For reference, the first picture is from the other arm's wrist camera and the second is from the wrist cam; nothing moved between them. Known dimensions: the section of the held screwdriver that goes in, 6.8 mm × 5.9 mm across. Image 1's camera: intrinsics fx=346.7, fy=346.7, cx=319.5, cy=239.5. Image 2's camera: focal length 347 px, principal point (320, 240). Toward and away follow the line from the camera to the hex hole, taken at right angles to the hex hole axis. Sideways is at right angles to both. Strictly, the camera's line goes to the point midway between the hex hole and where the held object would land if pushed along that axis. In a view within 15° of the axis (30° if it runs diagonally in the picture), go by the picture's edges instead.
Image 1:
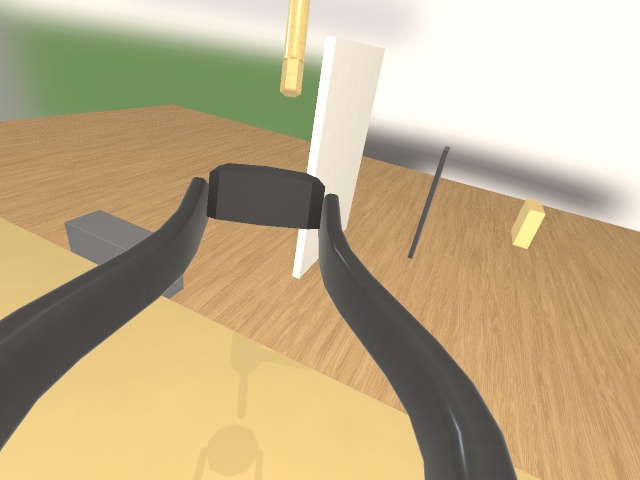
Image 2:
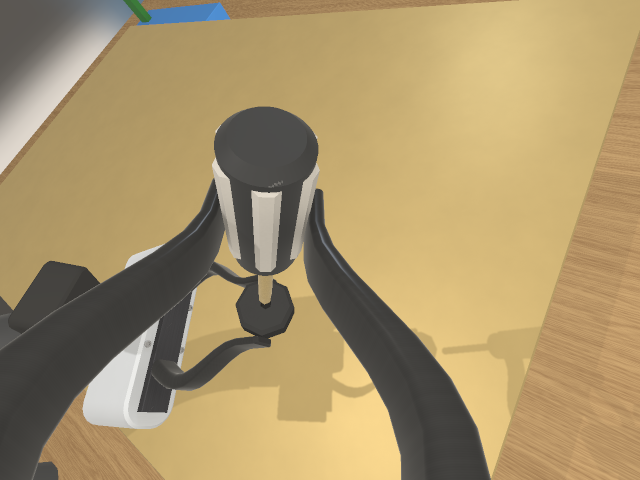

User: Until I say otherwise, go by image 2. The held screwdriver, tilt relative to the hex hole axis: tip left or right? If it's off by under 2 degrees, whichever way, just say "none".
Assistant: left

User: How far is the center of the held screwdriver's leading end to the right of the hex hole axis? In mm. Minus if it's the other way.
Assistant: 0.5

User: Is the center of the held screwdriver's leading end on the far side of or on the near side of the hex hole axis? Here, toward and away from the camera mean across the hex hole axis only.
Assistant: near side

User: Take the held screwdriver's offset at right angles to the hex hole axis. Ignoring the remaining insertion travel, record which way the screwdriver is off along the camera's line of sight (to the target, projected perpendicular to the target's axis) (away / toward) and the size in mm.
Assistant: Toward, 5.2 mm

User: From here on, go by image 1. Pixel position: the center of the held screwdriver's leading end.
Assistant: (290, 93)

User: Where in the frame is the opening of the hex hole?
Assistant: (267, 171)

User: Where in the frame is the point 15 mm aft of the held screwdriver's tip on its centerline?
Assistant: (295, 47)

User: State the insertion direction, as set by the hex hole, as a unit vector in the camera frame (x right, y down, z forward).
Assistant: [-0.12, 0.99, 0.08]

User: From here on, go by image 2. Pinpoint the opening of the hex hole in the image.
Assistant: (265, 303)

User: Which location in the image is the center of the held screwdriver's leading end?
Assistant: (265, 298)

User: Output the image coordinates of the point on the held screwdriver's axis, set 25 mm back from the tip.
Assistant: (265, 283)

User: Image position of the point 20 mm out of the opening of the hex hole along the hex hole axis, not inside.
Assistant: (262, 293)

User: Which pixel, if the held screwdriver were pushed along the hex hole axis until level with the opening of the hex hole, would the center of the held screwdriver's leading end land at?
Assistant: (269, 311)

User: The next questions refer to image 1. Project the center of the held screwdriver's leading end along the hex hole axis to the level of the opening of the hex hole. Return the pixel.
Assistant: (281, 174)
